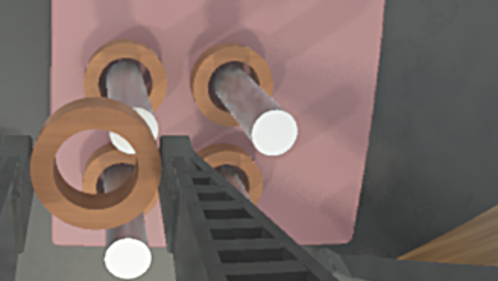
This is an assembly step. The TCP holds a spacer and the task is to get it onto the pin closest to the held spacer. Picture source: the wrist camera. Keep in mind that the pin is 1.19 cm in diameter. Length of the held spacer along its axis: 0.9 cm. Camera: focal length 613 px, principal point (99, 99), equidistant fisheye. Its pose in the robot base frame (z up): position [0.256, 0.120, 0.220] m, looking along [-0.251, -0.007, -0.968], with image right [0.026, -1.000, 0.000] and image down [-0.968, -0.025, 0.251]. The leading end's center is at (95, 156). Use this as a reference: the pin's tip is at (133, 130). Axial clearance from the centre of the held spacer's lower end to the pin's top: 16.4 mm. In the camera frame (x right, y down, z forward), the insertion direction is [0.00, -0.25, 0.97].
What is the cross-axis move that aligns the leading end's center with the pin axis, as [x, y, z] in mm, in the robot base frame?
[1.0, -9.2, 0.0]

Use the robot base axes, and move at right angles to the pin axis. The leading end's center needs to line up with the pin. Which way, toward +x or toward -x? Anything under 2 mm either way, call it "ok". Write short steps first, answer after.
Move to the right ≈ 9.2 mm, along [0.11, -0.99, 0.00]
Move away from the viewer ≈ 0.0 mm, along [-0.99, -0.11, 0.00]
x: 9.2 × 0.11 + 0.0 × -0.99 = 1.0 mm
Answer: ok

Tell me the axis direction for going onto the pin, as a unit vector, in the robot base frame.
[0.00, 0.00, -1.00]

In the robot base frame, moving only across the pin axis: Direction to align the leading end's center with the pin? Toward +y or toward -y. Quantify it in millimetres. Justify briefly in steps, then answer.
Move to the right ≈ 9.2 mm, along [0.11, -0.99, 0.00]
Move away from the viewer ≈ 0.0 mm, along [-0.99, -0.11, 0.00]
y: 9.2 × -0.99 + 0.0 × -0.11 = -9.1 mm
Answer: 9.1 mm -y

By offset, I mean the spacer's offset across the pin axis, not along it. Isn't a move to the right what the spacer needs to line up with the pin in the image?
Yes

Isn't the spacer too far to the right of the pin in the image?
No

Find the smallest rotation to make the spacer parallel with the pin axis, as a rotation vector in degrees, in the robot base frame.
[0, -1, 0]

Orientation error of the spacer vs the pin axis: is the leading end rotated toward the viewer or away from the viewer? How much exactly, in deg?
1° away

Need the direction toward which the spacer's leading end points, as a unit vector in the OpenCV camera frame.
[0.00, -0.23, 0.97]

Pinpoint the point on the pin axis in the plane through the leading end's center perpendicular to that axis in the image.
(137, 153)

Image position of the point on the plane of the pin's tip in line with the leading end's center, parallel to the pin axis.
(96, 133)

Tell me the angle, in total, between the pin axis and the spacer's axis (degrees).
1

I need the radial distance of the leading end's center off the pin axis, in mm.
9.2
